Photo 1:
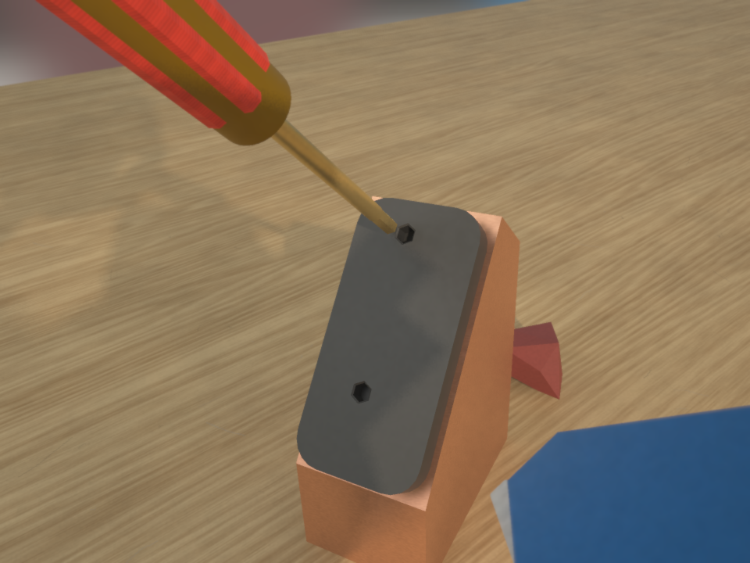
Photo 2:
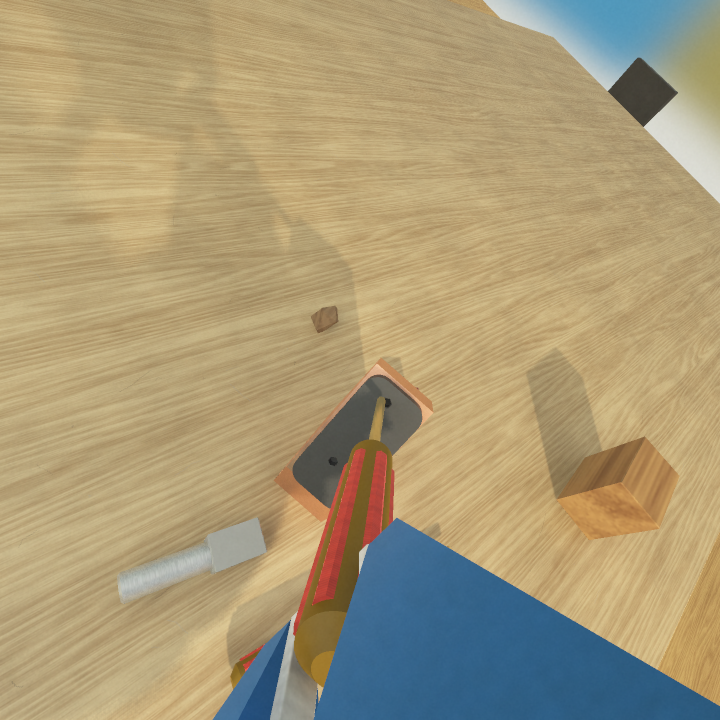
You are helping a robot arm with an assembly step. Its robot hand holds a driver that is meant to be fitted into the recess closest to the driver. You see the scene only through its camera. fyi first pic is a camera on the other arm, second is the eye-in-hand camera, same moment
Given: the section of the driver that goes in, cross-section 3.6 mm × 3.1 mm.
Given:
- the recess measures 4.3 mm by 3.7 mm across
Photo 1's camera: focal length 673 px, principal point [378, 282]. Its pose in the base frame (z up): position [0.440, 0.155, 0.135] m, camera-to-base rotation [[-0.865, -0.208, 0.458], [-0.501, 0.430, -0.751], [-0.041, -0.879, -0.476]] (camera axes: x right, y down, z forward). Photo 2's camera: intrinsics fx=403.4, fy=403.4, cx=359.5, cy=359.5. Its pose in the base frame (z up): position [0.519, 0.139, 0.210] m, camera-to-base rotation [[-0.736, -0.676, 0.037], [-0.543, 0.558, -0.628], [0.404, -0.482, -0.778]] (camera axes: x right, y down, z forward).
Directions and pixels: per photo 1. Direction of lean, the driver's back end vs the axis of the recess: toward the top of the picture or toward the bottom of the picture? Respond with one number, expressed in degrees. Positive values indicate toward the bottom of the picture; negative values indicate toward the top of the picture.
+1.1

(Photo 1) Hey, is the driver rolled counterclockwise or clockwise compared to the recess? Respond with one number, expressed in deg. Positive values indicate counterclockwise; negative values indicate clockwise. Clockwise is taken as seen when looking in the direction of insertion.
-2.8

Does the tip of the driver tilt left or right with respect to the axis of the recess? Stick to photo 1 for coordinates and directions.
Left

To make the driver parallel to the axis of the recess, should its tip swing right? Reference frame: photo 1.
Yes

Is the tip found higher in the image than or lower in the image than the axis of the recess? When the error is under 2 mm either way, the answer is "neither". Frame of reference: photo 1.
neither
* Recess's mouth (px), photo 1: [405, 233]
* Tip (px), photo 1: [390, 226]
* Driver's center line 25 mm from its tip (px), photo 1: [346, 188]
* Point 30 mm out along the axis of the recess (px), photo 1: [346, 186]
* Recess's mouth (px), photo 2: [386, 403]
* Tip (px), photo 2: [381, 400]
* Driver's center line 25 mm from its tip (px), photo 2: [378, 419]
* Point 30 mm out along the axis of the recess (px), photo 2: [379, 424]
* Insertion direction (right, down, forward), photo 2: [0.14, -0.14, 0.98]
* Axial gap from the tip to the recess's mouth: 0.3 cm
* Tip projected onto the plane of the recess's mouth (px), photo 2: [382, 398]
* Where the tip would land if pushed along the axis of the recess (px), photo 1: [394, 230]
